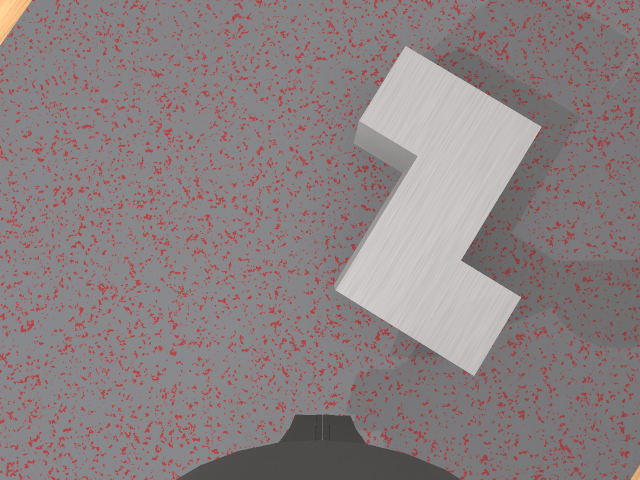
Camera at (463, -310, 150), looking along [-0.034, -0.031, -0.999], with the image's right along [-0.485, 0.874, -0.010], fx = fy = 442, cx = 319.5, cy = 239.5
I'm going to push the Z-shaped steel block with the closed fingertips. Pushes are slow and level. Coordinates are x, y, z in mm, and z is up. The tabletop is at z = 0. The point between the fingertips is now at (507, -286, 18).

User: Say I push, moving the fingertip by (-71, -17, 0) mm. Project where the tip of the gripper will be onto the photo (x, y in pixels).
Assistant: (385, 192)

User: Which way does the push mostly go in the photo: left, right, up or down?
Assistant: up

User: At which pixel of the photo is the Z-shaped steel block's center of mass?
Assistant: (429, 212)

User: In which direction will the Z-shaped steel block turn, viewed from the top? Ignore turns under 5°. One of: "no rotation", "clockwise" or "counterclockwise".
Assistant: clockwise

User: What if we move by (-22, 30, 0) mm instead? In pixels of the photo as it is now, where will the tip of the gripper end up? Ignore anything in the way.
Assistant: (449, 416)
